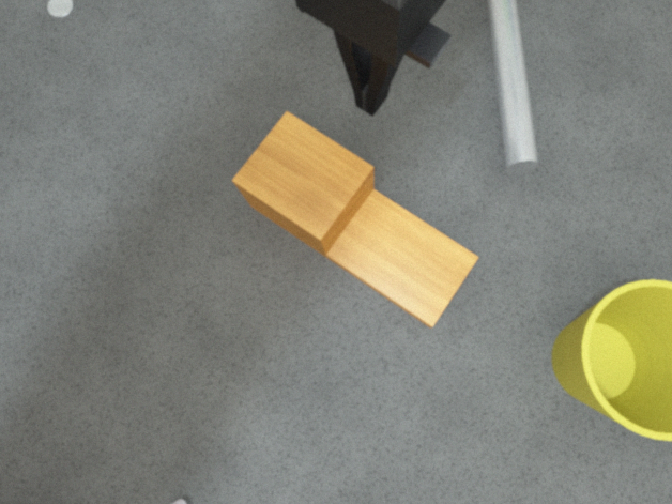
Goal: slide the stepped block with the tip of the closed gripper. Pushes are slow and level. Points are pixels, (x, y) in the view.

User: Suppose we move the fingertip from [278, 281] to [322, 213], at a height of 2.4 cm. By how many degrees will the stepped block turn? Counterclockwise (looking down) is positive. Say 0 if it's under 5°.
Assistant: 0
